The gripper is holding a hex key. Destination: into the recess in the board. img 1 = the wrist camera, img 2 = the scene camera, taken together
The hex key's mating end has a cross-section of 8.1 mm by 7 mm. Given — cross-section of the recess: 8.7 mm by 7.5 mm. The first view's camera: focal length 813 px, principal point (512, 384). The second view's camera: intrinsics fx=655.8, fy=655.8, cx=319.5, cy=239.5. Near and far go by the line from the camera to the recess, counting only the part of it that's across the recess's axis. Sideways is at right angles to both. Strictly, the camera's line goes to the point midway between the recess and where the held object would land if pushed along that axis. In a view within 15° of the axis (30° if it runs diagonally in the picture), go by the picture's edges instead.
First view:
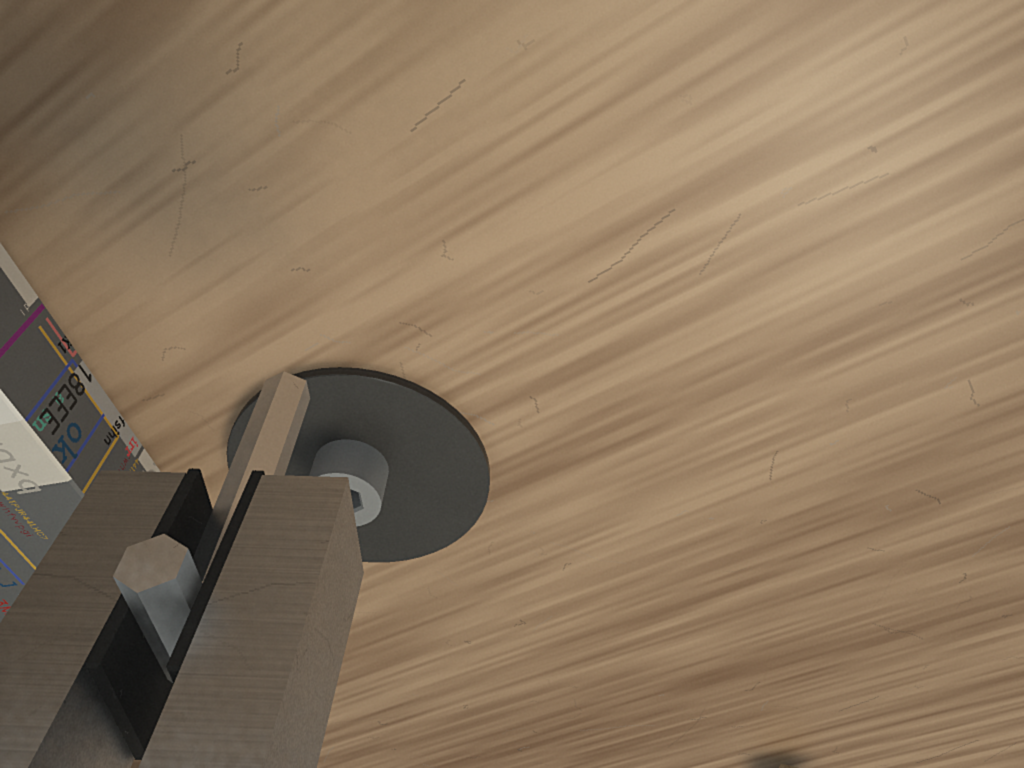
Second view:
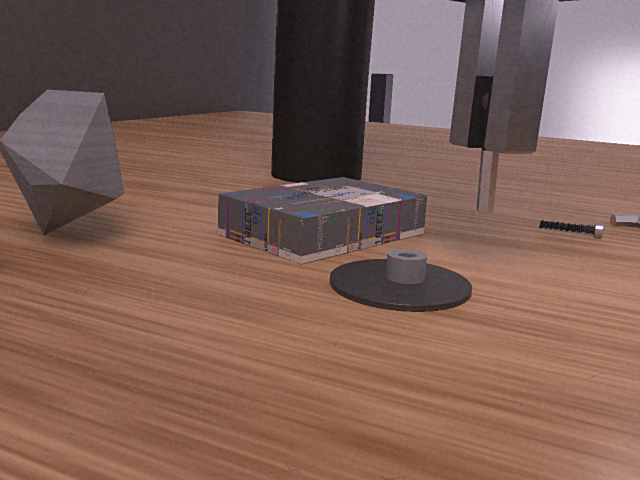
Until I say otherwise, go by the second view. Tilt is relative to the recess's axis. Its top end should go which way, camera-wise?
Away from the camera.

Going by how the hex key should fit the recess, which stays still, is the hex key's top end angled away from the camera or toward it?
The top end is angled 2 degrees toward the camera.

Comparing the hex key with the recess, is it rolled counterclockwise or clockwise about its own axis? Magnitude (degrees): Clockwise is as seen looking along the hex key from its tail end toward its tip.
Clockwise, 2°

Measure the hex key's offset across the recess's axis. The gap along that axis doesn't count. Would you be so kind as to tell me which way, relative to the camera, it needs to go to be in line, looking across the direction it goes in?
Toward the camera

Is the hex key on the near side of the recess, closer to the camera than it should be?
No

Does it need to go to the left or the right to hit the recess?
left

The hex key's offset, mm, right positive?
32 mm

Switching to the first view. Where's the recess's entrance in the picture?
(342, 500)

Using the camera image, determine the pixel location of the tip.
(288, 387)

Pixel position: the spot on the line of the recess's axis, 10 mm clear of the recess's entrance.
(332, 535)

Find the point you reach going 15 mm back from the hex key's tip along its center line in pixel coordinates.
(266, 449)

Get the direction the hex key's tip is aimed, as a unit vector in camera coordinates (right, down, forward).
[0.03, -0.65, 0.76]

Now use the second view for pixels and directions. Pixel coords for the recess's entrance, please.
(407, 254)

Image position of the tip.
(484, 211)

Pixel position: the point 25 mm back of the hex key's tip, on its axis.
(489, 158)

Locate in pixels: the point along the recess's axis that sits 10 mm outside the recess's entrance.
(409, 232)

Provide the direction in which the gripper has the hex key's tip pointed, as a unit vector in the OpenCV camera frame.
[-0.02, 0.96, 0.29]

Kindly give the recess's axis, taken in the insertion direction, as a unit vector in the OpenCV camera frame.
[-0.05, 0.96, 0.26]

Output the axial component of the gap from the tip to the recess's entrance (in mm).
15 mm

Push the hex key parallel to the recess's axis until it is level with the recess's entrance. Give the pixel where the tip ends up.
(481, 243)

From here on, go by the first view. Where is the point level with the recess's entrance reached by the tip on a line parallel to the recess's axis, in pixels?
(309, 336)

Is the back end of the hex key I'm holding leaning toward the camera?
No.

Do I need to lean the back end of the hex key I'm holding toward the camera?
Yes.
